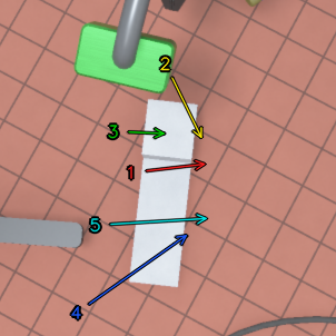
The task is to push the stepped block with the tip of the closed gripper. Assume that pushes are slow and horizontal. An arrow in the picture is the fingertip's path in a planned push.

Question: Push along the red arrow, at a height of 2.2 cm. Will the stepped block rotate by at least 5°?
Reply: No.
